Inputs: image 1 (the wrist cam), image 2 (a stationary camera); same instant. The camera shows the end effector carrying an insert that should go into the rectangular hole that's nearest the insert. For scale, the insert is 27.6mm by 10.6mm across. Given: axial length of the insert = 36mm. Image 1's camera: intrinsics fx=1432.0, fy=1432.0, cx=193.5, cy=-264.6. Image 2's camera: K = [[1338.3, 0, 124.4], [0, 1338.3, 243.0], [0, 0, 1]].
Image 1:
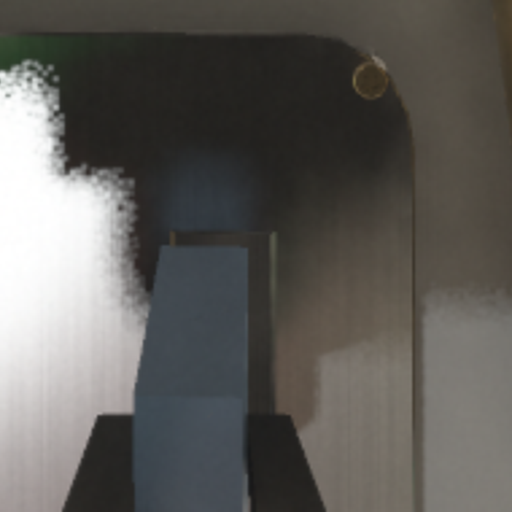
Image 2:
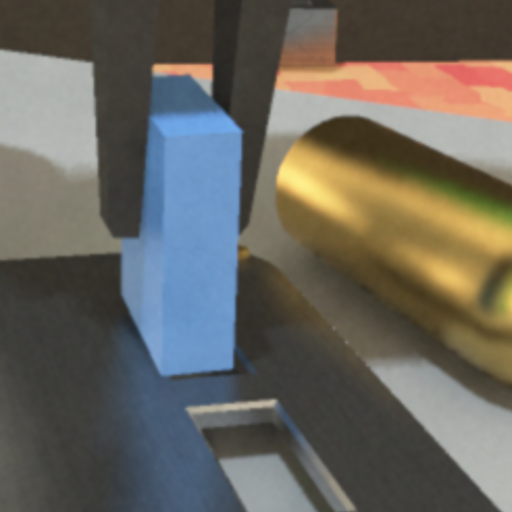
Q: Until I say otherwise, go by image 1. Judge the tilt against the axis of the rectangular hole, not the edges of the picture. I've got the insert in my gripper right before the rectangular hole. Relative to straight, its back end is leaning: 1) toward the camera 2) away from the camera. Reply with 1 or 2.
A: 2
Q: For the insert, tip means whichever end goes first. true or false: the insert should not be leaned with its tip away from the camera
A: false
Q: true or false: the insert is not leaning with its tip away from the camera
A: true
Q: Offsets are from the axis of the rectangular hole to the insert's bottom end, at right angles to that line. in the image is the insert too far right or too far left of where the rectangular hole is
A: too far left
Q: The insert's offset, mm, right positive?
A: -2 mm
